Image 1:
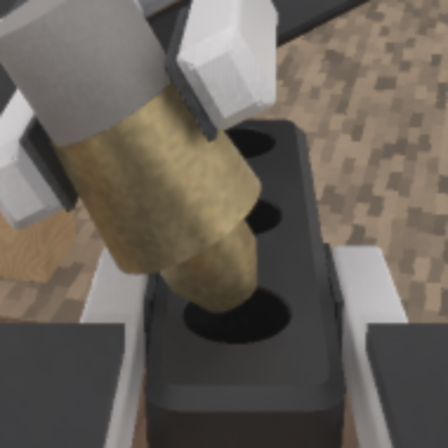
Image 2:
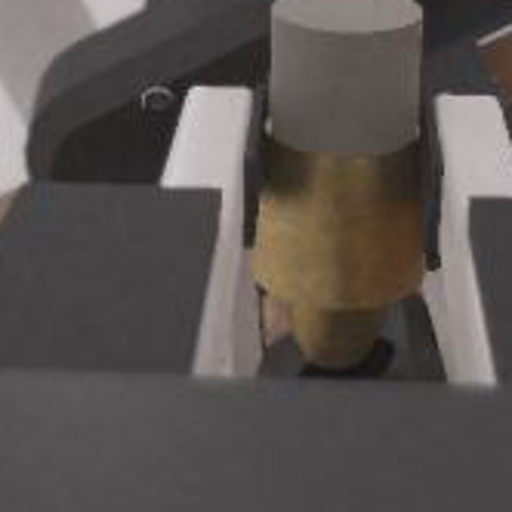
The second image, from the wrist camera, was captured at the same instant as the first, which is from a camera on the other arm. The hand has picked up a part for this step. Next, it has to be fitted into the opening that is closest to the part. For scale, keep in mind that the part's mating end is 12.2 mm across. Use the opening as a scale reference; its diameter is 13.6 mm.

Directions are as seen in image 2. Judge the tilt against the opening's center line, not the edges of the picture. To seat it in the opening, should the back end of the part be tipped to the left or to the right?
left
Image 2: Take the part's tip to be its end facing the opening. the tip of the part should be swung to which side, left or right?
right
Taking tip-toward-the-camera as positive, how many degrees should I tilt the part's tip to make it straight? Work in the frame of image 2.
9 degrees
